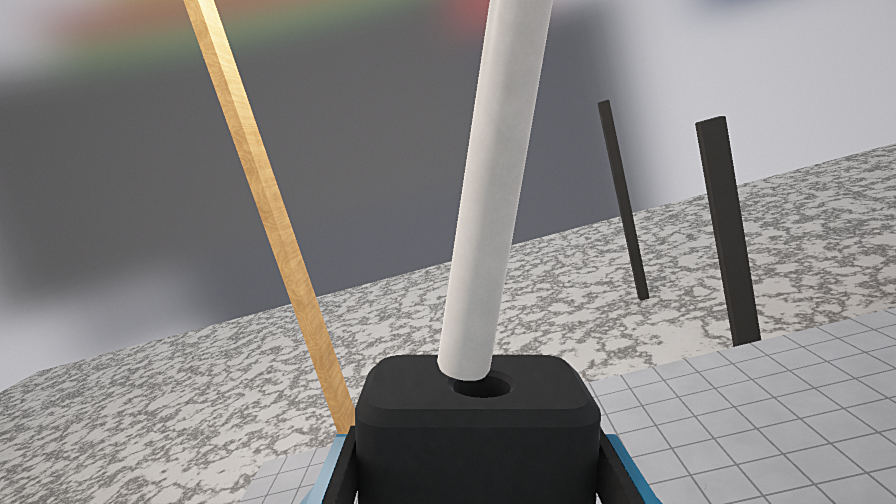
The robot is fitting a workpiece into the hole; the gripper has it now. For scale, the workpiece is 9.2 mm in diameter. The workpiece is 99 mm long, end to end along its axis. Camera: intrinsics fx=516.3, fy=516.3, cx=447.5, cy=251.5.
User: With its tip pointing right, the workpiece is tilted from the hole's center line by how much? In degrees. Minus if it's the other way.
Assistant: -8

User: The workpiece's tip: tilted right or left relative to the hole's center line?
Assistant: Left

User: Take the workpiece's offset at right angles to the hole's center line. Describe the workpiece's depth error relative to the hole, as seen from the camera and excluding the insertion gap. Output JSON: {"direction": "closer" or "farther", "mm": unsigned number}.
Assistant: {"direction": "closer", "mm": 13}

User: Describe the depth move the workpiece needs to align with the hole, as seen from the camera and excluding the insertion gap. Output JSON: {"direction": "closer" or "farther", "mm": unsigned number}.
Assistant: {"direction": "farther", "mm": 13}

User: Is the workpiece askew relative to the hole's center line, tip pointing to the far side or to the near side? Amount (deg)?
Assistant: Far side, 2°
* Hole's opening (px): (481, 382)
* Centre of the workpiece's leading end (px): (462, 369)
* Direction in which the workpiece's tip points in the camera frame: [-0.14, 0.97, 0.22]
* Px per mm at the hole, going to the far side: 2.1
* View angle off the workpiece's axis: 65°
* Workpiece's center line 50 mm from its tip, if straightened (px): (464, 68)
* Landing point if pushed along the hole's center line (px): (462, 412)
